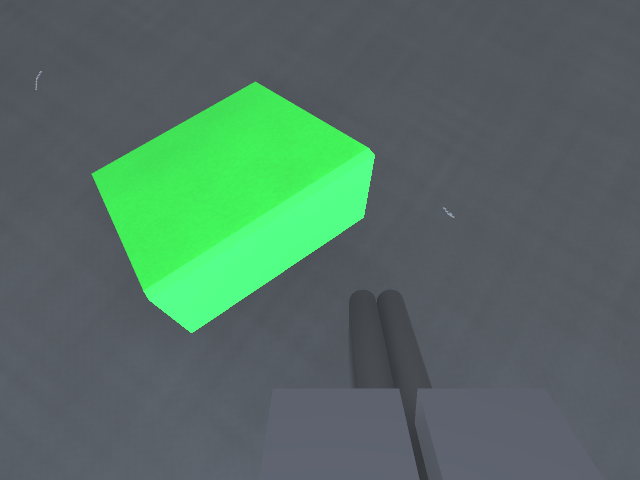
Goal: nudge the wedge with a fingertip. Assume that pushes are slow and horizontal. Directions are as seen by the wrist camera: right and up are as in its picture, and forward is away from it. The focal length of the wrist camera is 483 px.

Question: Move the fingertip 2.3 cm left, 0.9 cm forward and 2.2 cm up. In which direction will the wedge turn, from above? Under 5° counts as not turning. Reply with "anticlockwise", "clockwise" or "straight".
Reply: straight
